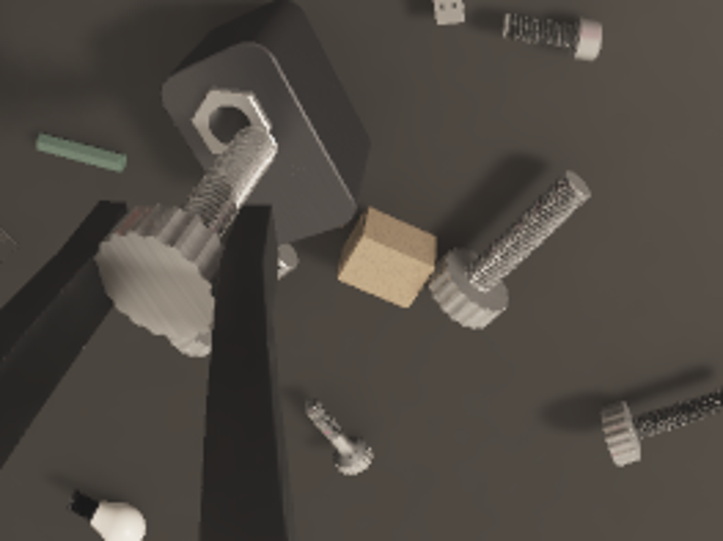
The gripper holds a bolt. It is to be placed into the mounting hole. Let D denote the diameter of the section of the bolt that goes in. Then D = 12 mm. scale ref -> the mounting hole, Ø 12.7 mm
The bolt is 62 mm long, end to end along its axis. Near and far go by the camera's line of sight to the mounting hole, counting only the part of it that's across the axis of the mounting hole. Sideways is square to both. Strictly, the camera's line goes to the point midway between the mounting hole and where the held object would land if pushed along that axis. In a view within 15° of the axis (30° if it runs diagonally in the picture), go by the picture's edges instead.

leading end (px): (257, 144)
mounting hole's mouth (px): (229, 125)
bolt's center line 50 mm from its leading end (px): (177, 255)
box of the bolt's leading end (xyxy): [238, 125, 276, 162]
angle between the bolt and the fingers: 9 degrees
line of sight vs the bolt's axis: 37 degrees
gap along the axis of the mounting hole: 0.7 mm
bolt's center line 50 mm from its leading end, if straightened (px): (199, 258)
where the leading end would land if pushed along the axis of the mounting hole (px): (258, 143)
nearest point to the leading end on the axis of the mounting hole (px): (229, 127)
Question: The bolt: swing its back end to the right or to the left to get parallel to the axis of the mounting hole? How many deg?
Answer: right, 5 degrees
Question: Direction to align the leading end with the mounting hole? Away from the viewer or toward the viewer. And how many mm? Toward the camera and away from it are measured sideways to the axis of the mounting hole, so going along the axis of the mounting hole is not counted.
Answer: toward, 0.1 mm
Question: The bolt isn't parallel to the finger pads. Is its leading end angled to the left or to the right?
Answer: right
